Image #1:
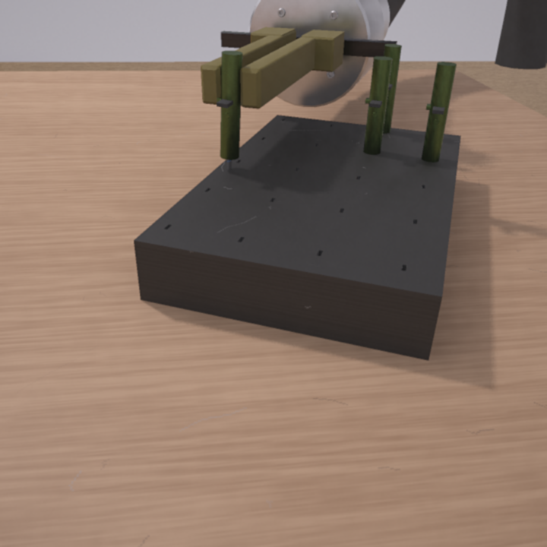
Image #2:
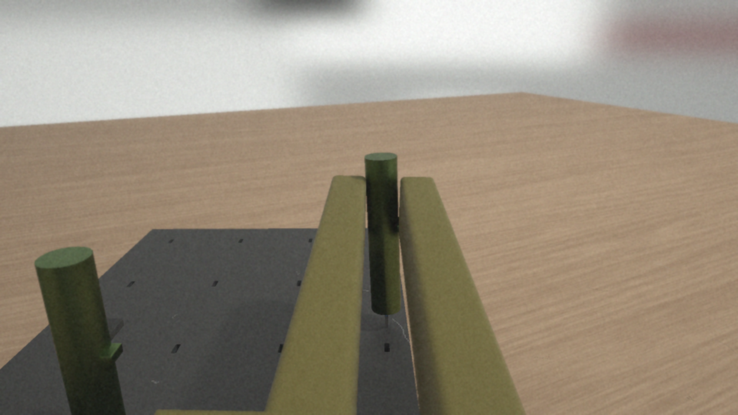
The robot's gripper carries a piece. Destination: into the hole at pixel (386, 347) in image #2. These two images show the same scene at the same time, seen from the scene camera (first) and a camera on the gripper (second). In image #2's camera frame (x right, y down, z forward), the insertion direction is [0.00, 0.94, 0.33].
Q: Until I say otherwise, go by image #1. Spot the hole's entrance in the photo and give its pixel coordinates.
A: (238, 161)
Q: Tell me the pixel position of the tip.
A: (229, 168)
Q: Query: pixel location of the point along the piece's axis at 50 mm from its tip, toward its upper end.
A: (231, 64)
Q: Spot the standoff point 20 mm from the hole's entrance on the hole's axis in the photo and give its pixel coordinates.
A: (238, 122)
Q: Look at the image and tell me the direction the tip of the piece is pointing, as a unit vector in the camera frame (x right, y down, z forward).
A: [-0.06, 0.85, 0.53]
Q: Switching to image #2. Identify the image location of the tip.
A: (386, 324)
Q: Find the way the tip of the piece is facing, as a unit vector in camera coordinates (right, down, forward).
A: [0.04, 0.94, 0.32]
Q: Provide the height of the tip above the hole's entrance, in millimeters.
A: 0.2 mm
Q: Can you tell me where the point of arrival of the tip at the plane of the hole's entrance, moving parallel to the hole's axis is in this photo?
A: (386, 325)
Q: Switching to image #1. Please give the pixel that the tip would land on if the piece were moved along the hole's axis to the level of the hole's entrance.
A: (229, 169)
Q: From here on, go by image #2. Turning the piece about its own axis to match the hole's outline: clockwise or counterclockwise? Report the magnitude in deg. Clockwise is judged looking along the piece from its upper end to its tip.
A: Hard to tell from this view: probably between 15° clockwise and 15° counterclockwise. A closer look or another angle would help.
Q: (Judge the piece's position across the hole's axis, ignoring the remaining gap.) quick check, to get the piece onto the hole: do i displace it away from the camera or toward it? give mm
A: toward the camera, 11.9 mm
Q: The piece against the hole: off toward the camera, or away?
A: away
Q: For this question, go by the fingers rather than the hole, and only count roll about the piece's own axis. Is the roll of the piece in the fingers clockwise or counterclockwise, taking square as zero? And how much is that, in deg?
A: Unclear from this view: probably between 21° clockwise and 9° counterclockwise. A closer look or another angle would help.
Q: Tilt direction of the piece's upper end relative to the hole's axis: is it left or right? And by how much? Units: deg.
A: left, 2°
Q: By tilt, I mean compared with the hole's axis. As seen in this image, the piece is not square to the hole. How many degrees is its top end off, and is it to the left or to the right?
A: 2 degrees, to the left
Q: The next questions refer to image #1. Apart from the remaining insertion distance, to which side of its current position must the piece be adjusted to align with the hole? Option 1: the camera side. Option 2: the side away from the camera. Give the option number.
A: 2
